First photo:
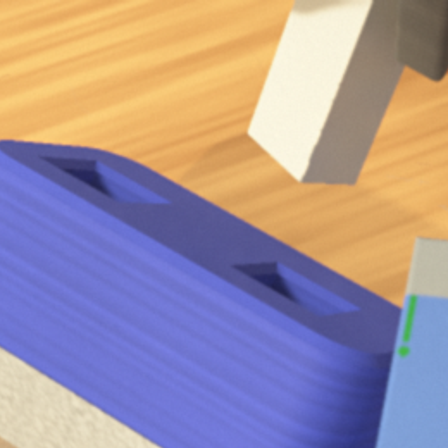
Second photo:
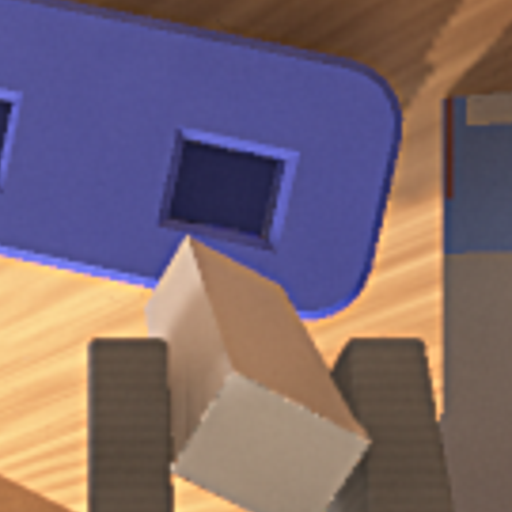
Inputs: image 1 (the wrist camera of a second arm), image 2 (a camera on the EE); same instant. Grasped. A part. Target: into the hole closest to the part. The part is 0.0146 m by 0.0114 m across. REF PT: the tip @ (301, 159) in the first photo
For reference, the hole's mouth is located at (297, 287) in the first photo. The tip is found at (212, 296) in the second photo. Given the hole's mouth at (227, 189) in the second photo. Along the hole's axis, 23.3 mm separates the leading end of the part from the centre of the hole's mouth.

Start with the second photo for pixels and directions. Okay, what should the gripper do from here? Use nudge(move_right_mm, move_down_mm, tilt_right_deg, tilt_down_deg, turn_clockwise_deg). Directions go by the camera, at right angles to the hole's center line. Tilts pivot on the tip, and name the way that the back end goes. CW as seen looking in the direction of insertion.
nudge(3.5, -13.7, -3, -11, -17)
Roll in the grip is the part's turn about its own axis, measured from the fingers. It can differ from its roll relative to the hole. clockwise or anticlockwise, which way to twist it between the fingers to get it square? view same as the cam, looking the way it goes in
anticlockwise
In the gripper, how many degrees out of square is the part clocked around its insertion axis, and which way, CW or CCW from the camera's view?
29° CW
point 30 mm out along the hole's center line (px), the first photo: (360, 128)
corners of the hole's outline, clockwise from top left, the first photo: (240, 268), (279, 265), (351, 306), (316, 311)
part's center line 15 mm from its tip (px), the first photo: (335, 73)
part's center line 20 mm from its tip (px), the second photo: (232, 352)
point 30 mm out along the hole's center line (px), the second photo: (243, 195)
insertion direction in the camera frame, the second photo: [0.06, -0.03, 1.00]
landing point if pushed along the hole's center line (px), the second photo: (204, 277)
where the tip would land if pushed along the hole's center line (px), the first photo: (251, 291)
